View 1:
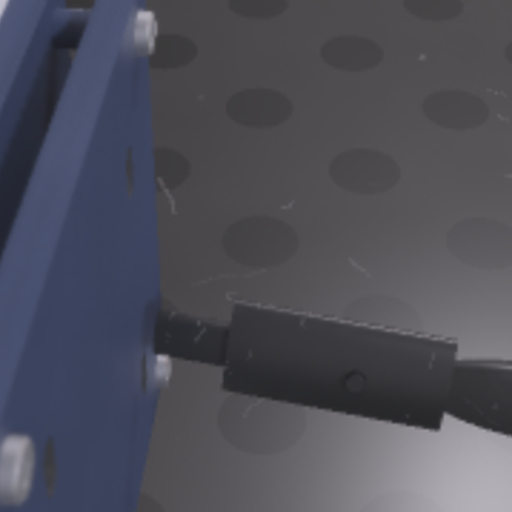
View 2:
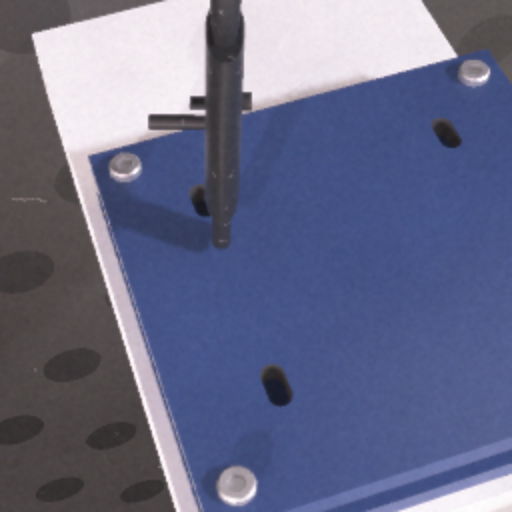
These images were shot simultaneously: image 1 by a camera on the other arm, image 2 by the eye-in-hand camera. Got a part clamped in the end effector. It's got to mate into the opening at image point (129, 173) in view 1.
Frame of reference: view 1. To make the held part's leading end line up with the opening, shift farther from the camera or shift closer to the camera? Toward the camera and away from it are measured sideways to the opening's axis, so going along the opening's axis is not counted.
closer
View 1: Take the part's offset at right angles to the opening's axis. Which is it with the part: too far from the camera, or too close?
Too far from the camera, 19.1 mm.
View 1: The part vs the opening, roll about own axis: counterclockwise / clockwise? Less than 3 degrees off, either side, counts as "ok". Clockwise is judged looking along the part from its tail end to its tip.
clockwise
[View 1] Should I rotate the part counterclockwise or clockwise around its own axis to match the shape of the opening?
counterclockwise
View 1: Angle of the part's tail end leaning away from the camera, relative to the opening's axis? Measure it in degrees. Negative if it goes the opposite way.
-1
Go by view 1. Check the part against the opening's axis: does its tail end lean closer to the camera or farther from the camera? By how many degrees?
1 degree closer
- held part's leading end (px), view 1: (156, 331)
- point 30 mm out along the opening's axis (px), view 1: (372, 190)
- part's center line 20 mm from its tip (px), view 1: (298, 358)
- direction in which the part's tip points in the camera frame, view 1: [-0.98, -0.18, 0.07]
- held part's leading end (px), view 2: (221, 234)
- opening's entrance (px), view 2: (276, 385)
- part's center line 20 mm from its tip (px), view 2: (222, 144)
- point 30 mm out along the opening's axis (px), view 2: (275, 270)
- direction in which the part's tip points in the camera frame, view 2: [-0.02, 0.64, 0.77]
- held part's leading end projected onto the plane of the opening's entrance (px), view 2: (222, 242)
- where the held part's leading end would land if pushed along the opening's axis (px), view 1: (140, 330)
